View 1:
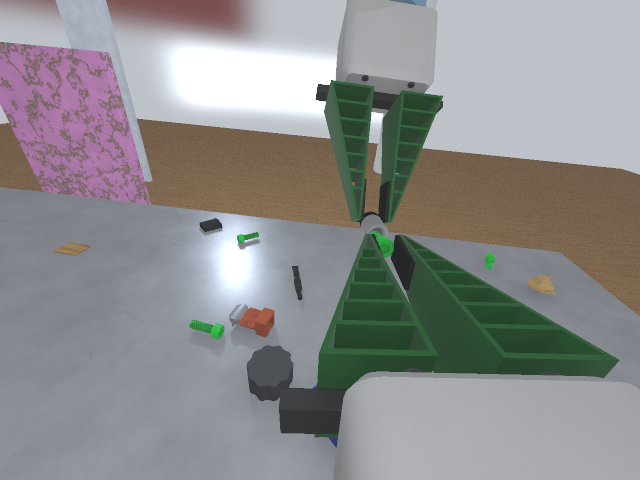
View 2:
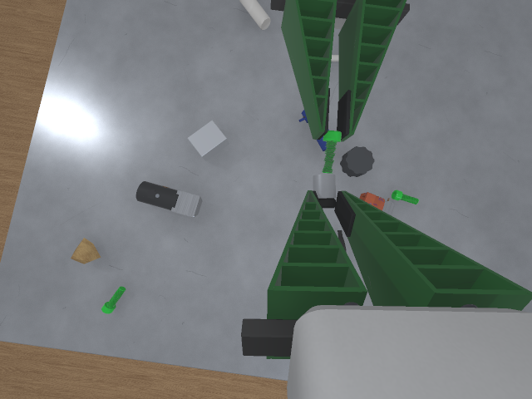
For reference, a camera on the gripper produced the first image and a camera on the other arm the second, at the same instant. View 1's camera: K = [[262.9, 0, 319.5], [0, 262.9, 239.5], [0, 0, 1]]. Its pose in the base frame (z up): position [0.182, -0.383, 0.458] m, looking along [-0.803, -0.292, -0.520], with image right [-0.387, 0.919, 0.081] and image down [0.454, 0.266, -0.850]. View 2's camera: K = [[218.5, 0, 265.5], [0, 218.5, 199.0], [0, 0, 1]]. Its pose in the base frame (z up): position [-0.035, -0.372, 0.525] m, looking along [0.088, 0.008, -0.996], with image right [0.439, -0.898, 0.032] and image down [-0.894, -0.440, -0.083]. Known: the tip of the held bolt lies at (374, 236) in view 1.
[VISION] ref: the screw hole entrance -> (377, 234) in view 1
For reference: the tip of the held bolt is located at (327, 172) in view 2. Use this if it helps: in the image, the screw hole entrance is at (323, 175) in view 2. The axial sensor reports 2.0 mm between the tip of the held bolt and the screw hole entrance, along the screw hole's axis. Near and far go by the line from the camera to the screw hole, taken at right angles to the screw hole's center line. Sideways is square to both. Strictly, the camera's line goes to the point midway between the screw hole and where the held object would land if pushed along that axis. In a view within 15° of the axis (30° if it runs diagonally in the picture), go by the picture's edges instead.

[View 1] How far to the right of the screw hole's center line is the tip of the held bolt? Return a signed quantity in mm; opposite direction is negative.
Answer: -2
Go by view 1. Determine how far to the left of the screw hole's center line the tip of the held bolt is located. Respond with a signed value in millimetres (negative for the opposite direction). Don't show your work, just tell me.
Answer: 2
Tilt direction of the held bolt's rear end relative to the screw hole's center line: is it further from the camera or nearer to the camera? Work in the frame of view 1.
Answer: nearer
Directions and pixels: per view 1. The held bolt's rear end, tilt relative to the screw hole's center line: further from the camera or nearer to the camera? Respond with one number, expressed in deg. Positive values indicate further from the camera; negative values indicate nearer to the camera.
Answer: -14
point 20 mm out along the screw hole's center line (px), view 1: (385, 249)
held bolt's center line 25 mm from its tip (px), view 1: (382, 246)
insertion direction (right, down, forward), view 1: [-0.08, -0.49, 0.87]
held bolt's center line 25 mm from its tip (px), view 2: (332, 138)
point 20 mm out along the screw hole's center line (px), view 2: (323, 148)
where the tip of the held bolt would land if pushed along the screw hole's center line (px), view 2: (327, 175)
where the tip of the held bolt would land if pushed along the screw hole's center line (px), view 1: (373, 234)
